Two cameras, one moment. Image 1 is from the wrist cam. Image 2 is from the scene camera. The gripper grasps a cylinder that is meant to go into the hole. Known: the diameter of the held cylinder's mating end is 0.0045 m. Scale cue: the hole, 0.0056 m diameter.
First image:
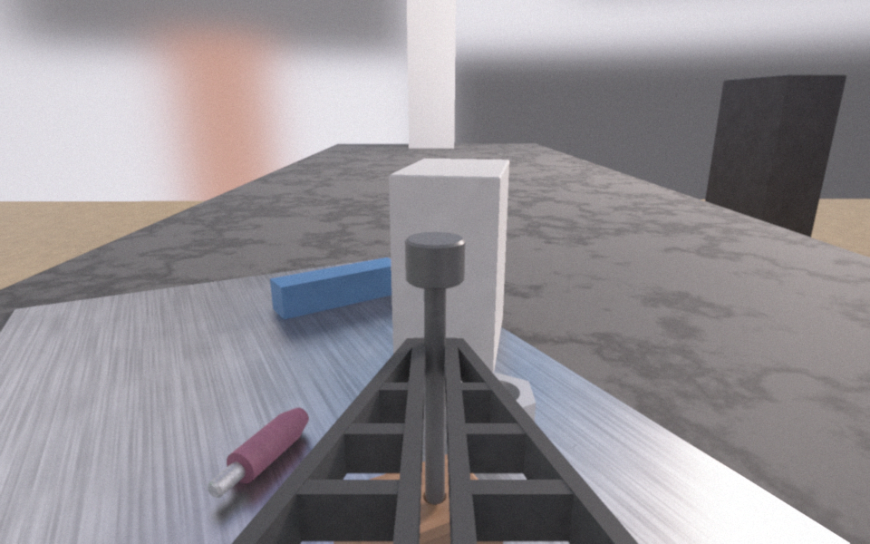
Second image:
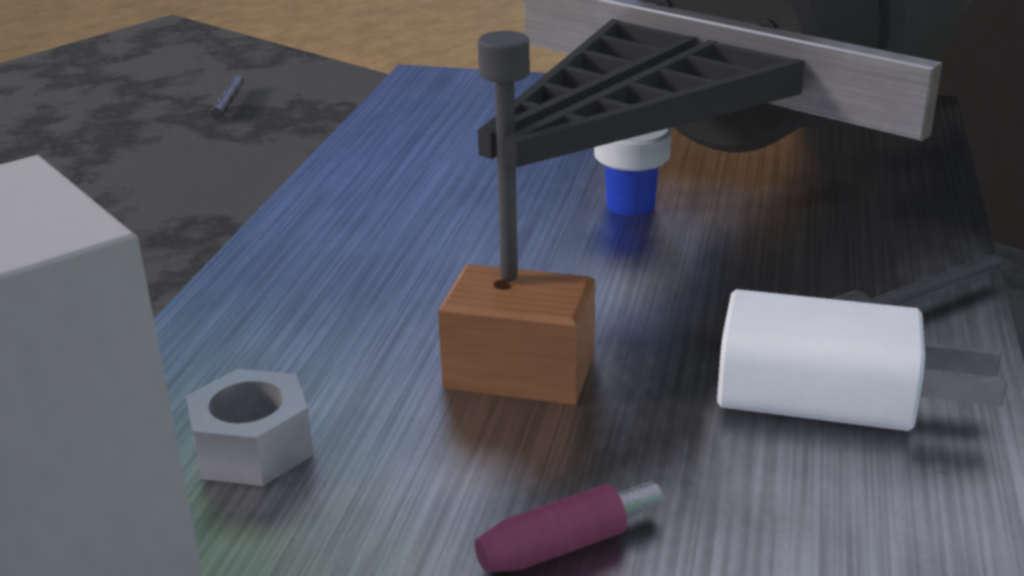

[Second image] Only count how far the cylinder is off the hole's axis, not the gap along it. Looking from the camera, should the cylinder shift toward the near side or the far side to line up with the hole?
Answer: Near side

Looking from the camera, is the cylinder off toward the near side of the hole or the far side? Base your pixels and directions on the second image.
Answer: Far side
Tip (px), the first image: (435, 502)
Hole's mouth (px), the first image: (434, 496)
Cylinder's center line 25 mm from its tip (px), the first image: (435, 406)
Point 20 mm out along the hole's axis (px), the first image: (434, 422)
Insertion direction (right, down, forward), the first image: [0.00, 0.95, 0.30]
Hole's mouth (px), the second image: (504, 284)
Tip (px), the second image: (509, 280)
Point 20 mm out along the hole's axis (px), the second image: (502, 211)
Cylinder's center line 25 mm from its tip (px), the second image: (507, 189)
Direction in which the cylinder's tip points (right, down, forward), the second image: [0.02, 0.87, 0.49]
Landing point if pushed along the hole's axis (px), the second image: (509, 281)
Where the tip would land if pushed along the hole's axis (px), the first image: (435, 502)
